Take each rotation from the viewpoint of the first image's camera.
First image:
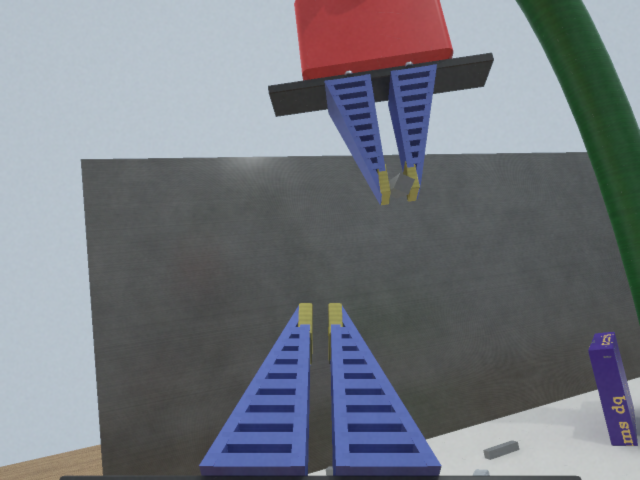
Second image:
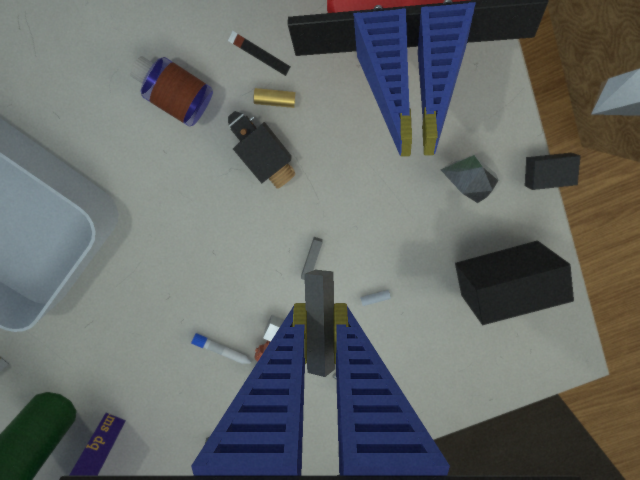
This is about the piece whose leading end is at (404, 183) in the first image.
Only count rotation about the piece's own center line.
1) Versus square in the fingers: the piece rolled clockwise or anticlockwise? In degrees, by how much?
Clockwise, 31°
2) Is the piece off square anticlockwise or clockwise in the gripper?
Clockwise
